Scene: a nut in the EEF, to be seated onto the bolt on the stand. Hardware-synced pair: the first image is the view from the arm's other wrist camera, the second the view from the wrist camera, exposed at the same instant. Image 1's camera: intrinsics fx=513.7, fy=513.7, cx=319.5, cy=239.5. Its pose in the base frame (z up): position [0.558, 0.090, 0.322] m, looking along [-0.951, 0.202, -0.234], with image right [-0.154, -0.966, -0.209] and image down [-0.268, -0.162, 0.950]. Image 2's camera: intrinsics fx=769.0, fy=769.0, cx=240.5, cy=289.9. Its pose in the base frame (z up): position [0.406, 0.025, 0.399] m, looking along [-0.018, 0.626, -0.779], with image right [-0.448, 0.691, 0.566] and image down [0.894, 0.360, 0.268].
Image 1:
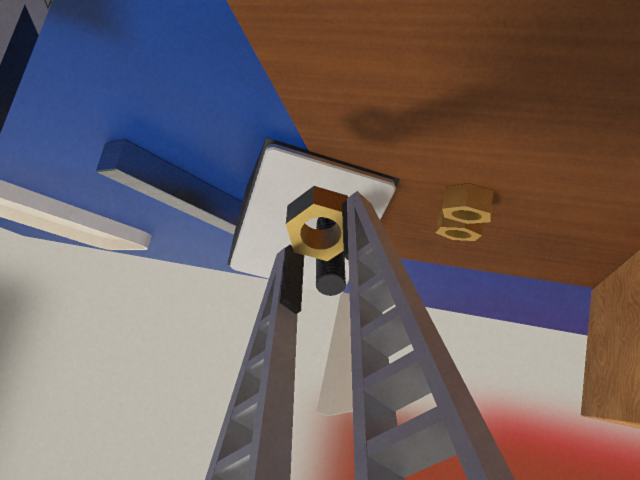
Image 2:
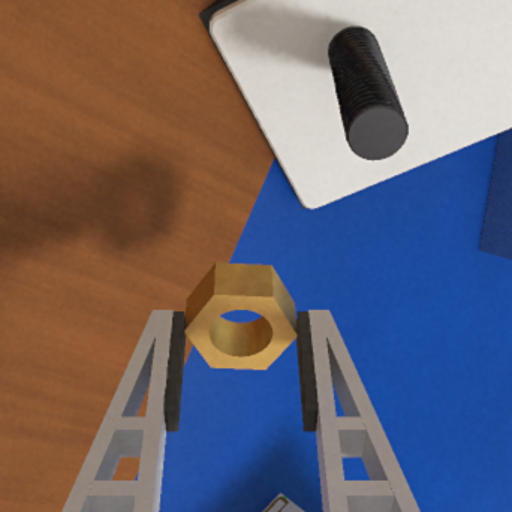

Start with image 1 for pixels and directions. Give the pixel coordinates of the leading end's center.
(320, 214)
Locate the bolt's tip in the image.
(330, 285)
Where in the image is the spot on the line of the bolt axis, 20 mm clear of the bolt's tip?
(331, 324)
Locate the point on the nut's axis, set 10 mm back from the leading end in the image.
(320, 233)
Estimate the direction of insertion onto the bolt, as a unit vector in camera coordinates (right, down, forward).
[0.00, -0.62, 0.78]
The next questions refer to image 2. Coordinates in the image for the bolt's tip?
(377, 134)
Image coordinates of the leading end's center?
(240, 300)
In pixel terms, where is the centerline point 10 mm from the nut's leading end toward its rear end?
(240, 333)
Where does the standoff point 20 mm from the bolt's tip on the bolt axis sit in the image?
(393, 191)
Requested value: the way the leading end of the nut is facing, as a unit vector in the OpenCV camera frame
[0.00, -0.63, 0.77]
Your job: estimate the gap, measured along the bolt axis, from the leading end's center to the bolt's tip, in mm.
10.5 mm
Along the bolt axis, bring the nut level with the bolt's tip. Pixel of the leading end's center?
(240, 268)
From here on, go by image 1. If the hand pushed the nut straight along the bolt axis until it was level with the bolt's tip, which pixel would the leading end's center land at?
(320, 196)
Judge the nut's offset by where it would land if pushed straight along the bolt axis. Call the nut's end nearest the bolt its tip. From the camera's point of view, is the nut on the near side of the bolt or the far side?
The near side.
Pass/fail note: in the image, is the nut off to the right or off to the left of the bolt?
Off to the left
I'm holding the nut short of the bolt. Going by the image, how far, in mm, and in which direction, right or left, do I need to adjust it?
3.2 mm, right
